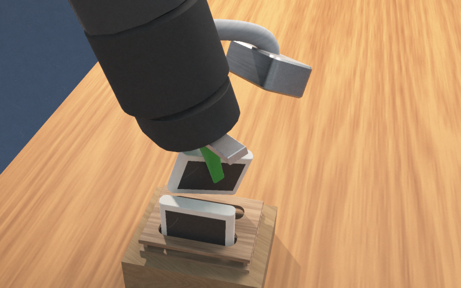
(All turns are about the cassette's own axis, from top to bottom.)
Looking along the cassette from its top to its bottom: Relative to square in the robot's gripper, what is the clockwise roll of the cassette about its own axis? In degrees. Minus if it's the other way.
13

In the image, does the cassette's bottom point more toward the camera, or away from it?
away

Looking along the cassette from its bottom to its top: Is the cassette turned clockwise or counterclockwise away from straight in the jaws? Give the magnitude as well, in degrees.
13 deg counterclockwise

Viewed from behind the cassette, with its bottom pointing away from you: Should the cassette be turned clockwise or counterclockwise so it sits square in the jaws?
counterclockwise
